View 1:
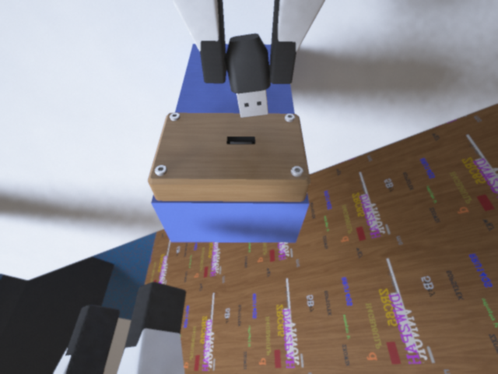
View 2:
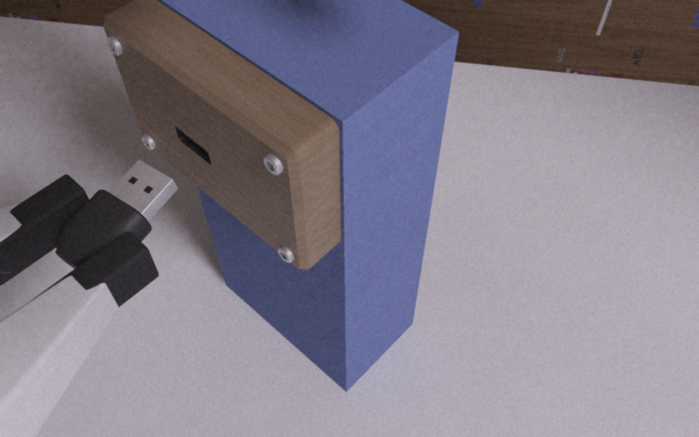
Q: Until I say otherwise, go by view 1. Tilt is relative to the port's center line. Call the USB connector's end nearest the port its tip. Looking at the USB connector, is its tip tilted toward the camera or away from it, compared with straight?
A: toward
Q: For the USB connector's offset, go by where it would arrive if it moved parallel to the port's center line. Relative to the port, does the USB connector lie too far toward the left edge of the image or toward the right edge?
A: It lies too far toward the right edge.
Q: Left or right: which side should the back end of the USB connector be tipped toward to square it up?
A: Right
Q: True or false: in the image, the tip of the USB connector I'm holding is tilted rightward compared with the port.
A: True
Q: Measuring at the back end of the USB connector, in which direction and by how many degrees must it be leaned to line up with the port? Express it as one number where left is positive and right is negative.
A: -8°
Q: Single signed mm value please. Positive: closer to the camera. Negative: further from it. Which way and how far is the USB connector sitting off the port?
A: -8.2
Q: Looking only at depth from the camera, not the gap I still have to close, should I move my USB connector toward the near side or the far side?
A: Toward the near side.
